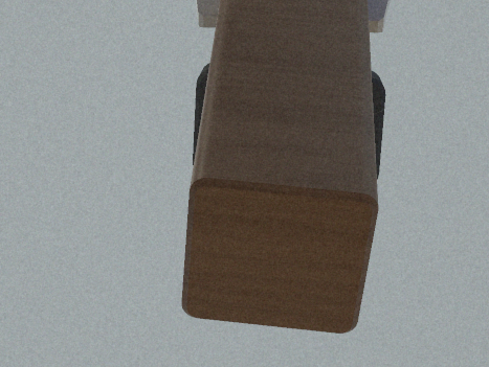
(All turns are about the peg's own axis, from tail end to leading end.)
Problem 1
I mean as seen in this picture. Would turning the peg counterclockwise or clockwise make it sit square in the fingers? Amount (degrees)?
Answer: 4° counterclockwise
